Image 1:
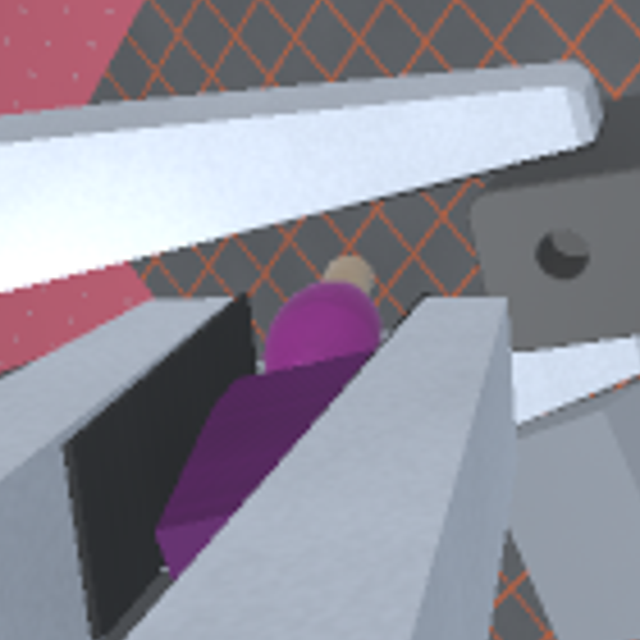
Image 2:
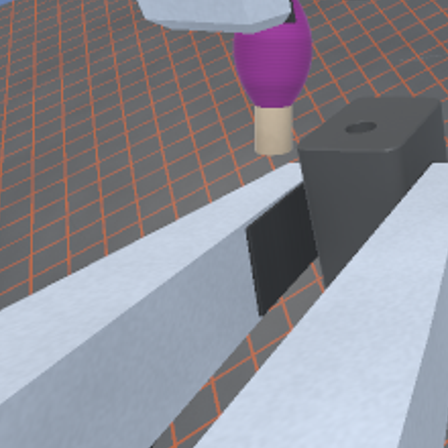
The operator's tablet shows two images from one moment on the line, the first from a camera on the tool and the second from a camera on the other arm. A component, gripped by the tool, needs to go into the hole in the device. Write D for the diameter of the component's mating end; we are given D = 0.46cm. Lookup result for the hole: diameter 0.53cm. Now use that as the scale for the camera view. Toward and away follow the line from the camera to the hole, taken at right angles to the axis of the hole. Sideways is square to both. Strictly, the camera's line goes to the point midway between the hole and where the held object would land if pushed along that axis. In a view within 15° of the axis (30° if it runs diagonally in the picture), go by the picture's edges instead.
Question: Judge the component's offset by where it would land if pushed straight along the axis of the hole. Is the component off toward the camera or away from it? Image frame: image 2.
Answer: toward
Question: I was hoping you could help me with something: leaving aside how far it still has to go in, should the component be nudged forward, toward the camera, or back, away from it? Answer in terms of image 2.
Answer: back
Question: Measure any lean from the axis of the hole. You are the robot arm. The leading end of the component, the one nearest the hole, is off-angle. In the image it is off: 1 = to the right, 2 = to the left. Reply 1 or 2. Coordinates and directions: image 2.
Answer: 2
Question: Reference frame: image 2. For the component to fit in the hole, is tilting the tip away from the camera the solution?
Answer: Yes
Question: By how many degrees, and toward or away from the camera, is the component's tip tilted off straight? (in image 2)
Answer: 6 degrees, toward the camera.
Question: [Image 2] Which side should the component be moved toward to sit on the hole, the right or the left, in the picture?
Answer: right
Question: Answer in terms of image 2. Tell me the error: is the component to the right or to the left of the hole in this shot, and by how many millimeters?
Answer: To the left, 13 millimeters
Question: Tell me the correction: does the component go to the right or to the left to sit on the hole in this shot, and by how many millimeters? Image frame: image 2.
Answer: To the right, 13 millimeters
